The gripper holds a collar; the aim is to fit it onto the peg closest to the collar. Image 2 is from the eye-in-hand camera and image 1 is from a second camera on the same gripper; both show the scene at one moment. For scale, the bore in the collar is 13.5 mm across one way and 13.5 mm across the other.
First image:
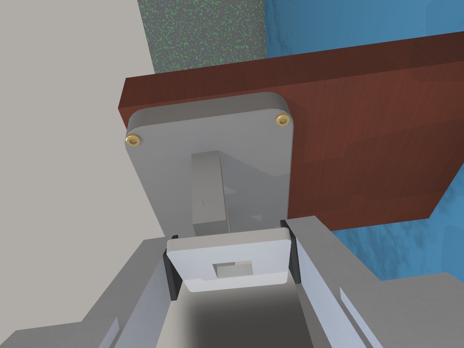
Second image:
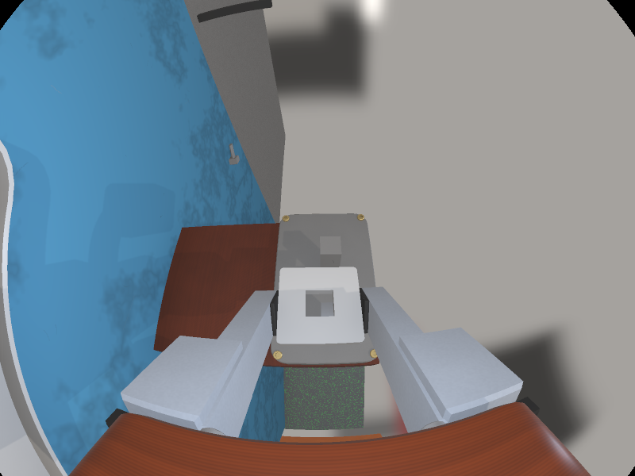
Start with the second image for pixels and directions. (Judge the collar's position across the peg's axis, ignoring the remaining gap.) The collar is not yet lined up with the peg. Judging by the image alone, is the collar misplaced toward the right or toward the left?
Toward the left

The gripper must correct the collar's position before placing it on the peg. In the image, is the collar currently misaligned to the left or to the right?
To the left

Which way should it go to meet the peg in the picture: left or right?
Right

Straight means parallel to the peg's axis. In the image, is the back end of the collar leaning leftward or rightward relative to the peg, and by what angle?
Rightward, 2°

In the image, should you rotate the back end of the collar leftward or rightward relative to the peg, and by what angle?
Leftward, 2°

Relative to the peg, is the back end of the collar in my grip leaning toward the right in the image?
Yes

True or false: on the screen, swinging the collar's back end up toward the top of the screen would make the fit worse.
True

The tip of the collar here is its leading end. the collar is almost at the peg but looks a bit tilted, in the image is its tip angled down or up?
its tip is angled down.

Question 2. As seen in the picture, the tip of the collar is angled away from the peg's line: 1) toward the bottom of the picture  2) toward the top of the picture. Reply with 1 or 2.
1
